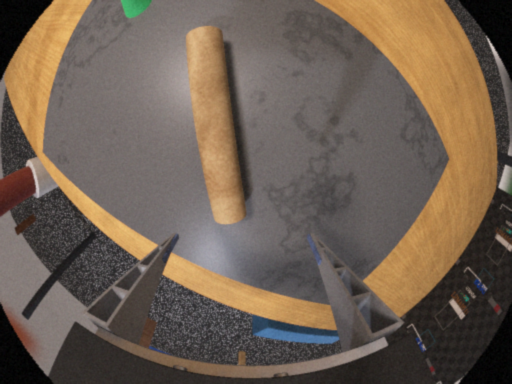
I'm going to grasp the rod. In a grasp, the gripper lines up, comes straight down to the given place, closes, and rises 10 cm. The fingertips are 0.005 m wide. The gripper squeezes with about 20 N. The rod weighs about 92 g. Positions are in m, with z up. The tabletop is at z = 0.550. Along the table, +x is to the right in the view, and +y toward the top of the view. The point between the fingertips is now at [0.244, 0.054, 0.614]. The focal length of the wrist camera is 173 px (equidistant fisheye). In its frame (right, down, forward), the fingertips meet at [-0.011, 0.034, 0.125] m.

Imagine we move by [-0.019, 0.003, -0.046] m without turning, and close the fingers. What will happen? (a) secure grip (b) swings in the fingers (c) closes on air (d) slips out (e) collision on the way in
a

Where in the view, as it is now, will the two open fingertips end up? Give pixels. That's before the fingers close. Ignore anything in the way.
[177, 206] and [275, 206]

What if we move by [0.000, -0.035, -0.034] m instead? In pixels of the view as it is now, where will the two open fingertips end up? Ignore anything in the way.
[197, 243] and [293, 243]

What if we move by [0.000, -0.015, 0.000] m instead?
[182, 249] and [304, 250]

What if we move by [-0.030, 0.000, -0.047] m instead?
[169, 207] and [264, 208]

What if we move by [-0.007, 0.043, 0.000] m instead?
[159, 183] and [306, 182]
